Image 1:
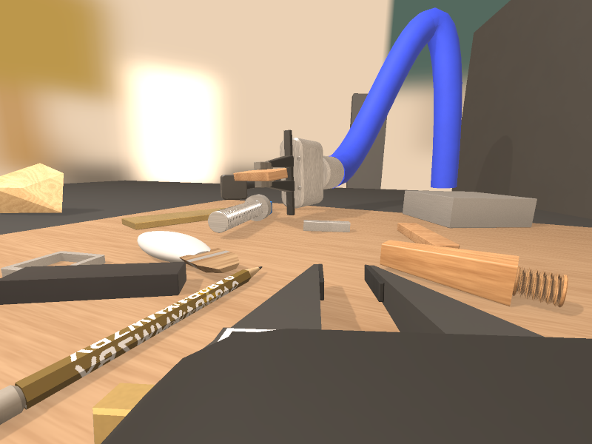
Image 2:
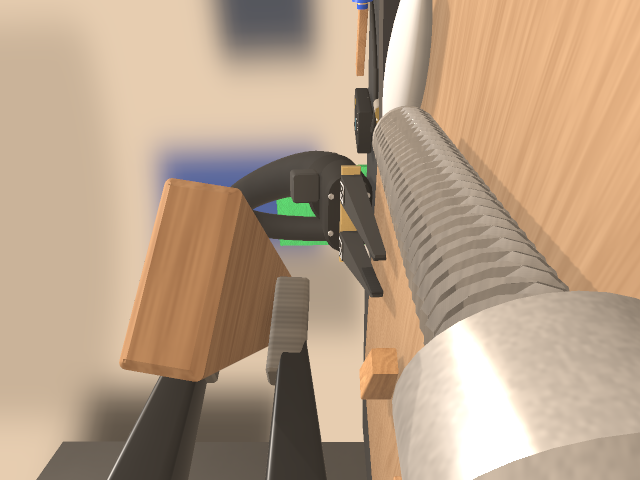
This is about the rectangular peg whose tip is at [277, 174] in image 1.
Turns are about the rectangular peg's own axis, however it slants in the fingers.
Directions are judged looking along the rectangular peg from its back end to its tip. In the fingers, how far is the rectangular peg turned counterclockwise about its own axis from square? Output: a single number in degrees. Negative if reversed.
-7

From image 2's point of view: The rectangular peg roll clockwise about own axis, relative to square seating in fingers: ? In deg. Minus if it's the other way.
7

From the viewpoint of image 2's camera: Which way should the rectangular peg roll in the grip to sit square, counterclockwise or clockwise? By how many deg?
Counterclockwise, 7 degrees
